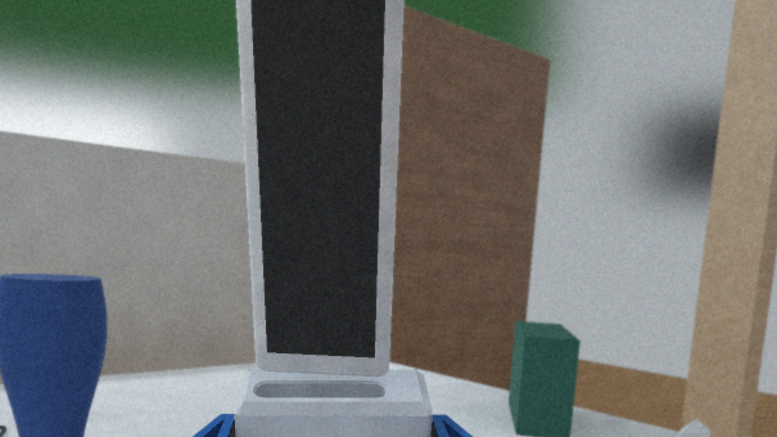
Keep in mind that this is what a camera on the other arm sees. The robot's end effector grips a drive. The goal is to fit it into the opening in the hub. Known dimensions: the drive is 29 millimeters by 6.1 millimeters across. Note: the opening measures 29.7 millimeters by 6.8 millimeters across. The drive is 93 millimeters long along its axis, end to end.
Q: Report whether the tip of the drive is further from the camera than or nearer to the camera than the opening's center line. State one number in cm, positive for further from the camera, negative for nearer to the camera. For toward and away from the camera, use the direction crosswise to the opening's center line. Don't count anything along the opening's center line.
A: -0.48
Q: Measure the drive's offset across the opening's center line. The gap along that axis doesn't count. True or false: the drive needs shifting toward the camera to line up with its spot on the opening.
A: False
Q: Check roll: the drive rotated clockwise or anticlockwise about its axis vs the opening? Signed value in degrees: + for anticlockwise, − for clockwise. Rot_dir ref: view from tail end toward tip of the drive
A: -6
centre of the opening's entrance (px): (320, 388)
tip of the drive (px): (322, 369)
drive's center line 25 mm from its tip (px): (321, 260)
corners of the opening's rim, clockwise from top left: (257, 381), (384, 381), (386, 396), (254, 396)
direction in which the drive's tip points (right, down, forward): [-0.01, 0.90, 0.43]
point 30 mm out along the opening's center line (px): (320, 264)
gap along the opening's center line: 0.77 cm
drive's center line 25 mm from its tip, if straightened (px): (322, 260)
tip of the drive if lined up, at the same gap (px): (320, 359)
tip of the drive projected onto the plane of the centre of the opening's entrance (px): (322, 399)
